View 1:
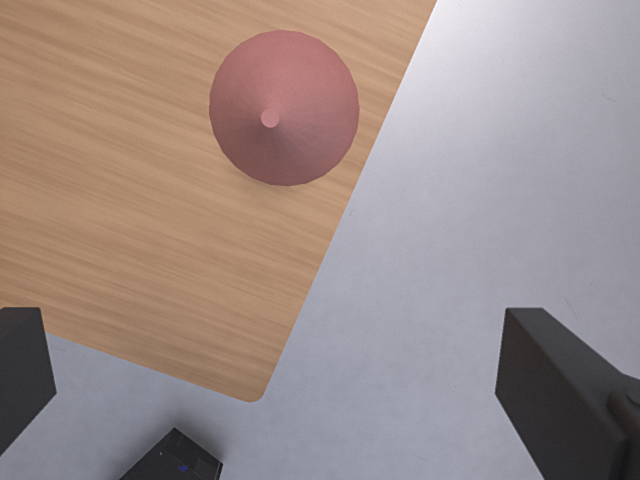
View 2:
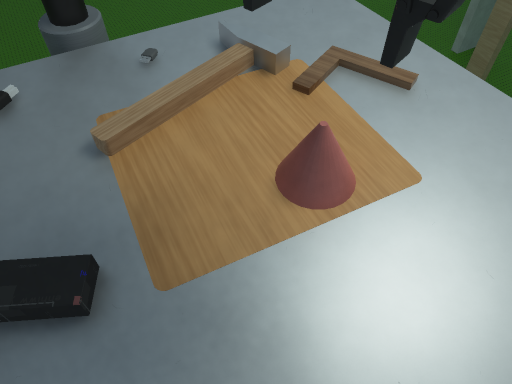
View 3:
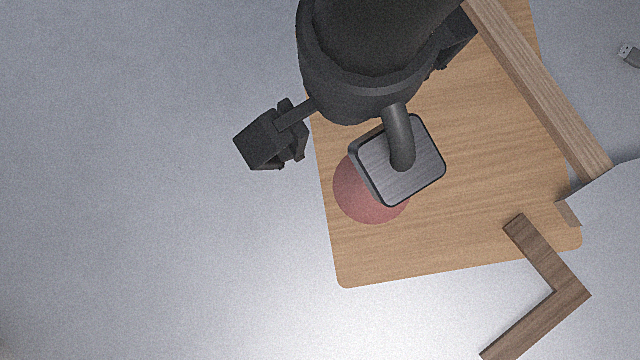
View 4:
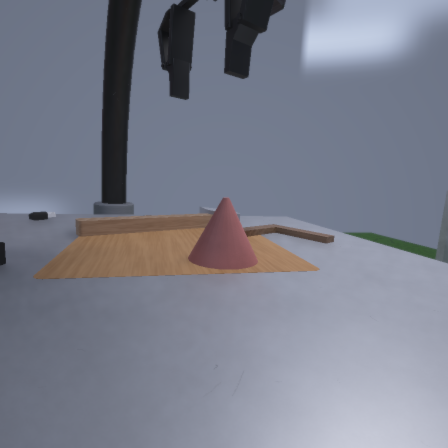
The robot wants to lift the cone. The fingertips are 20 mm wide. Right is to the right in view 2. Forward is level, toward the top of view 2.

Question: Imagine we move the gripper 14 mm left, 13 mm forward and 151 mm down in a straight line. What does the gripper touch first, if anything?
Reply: Nothing
